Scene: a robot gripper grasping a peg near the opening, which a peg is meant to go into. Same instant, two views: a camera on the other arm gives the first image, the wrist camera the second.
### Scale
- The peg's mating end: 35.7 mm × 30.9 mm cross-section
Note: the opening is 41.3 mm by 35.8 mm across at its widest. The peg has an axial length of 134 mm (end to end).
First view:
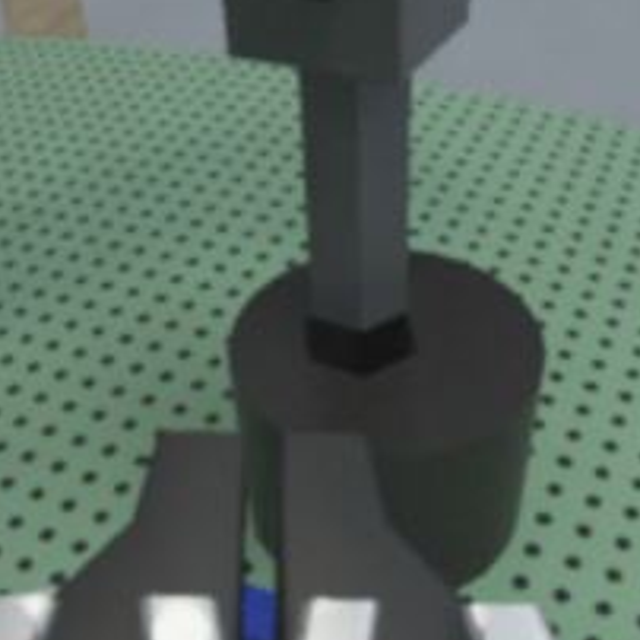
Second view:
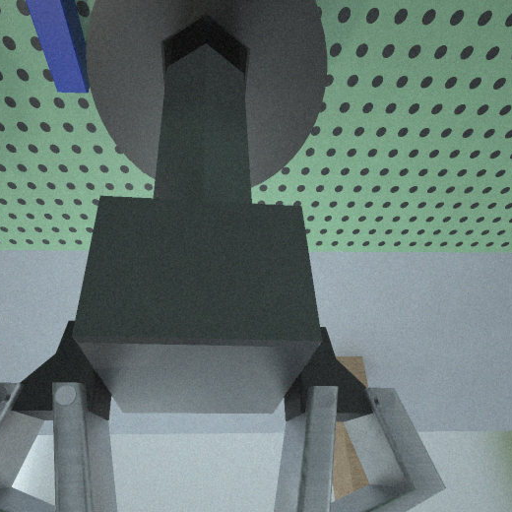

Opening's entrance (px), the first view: (359, 334)
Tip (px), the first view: (357, 298)
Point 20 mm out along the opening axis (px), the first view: (358, 288)
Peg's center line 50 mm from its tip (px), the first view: (354, 169)
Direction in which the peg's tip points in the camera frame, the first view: [0.03, 0.63, 0.77]
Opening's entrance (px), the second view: (205, 75)
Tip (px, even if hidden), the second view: (205, 93)
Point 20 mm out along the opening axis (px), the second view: (204, 101)
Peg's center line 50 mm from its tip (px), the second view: (203, 172)
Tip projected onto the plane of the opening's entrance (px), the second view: (205, 73)
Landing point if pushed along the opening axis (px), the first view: (357, 334)
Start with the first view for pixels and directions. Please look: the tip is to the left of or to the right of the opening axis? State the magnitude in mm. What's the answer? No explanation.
Left, 0.6 mm
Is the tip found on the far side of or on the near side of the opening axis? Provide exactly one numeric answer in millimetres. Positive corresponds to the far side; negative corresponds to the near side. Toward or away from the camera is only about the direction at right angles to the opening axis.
+0.3
